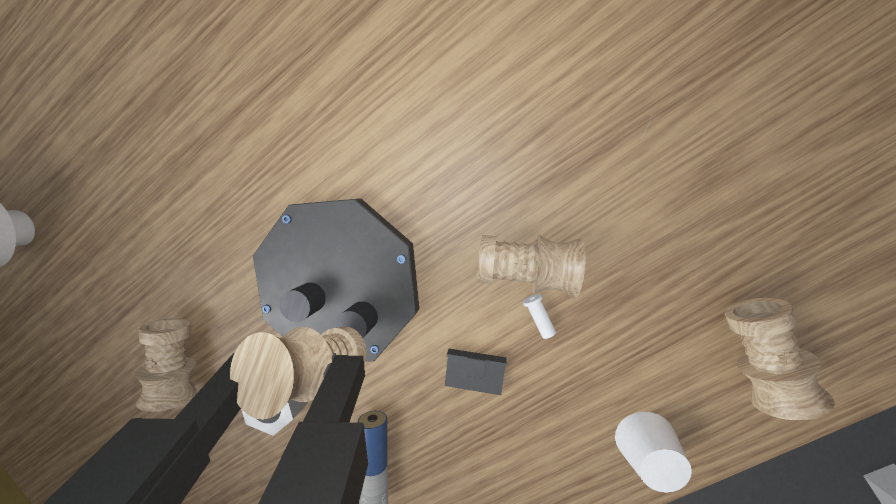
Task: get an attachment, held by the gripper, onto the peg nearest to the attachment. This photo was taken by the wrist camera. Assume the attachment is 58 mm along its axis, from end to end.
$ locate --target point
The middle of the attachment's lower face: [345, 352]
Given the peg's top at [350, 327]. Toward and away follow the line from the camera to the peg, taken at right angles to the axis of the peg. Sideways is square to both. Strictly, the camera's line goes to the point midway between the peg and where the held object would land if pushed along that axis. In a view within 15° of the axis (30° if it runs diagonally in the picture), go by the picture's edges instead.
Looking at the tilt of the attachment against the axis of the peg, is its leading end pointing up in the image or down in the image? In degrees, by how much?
19 degrees down
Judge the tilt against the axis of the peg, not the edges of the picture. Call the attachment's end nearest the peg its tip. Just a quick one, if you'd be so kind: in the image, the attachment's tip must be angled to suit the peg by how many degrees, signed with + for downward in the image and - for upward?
-19°
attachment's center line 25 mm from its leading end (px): [314, 360]
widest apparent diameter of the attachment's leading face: 52 px
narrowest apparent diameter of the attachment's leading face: 42 px
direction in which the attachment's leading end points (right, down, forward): [0.34, 0.10, 0.93]
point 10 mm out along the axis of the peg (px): [343, 333]
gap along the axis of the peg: 15.4 mm
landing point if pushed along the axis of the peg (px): [355, 341]
